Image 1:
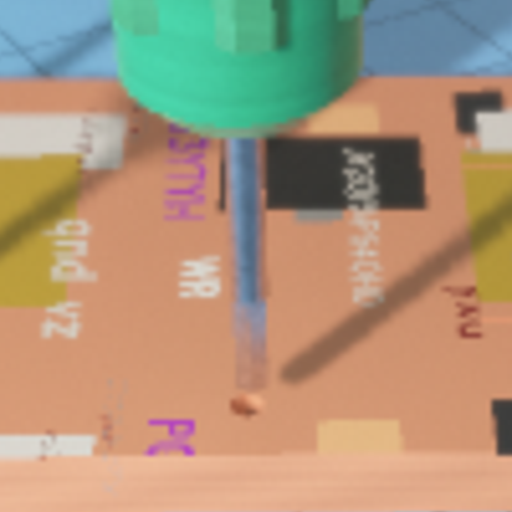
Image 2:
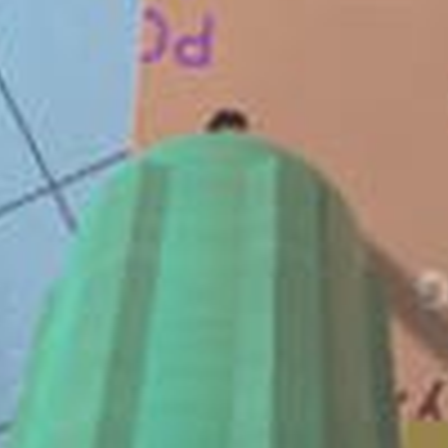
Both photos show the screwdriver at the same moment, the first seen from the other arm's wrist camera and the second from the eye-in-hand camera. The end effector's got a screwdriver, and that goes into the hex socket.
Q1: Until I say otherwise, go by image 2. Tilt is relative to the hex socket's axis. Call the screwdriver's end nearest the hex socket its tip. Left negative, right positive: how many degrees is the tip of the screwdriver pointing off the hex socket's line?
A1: 2°
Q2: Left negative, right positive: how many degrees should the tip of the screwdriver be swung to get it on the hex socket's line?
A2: -2°
